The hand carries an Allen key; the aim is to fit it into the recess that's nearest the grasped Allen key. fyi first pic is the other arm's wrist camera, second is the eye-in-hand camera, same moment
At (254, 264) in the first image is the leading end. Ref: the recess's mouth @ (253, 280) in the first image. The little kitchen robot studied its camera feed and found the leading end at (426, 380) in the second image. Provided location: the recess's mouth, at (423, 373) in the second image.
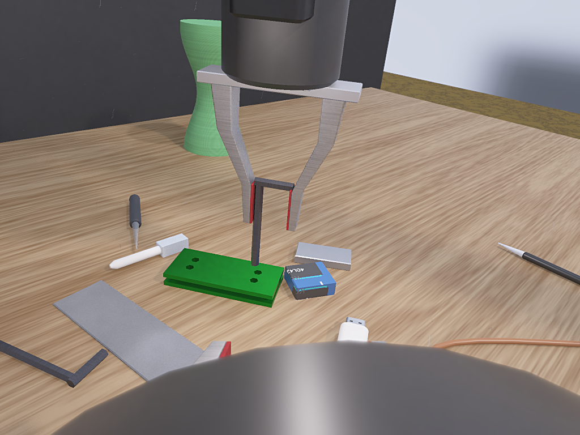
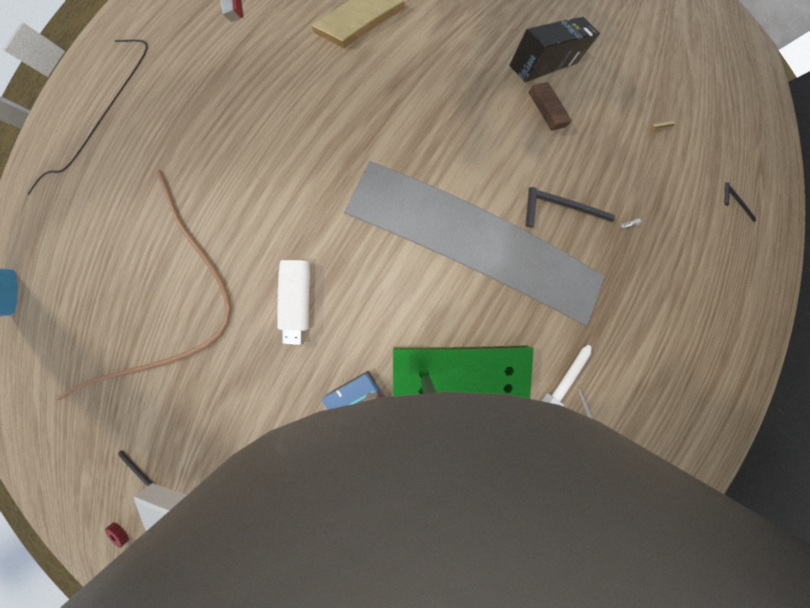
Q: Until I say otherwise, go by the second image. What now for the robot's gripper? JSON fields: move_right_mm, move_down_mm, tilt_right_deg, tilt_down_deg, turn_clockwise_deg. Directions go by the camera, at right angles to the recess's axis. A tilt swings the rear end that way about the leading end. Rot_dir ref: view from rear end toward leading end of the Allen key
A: {"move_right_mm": -0.1, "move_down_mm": 0.0, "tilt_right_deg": 0, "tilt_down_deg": 0, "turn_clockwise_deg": 0}
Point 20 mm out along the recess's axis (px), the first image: (255, 256)
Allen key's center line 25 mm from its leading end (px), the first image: (256, 232)
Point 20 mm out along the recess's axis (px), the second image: (427, 383)
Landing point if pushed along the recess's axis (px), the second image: (424, 373)
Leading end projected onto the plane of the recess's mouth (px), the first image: (253, 280)
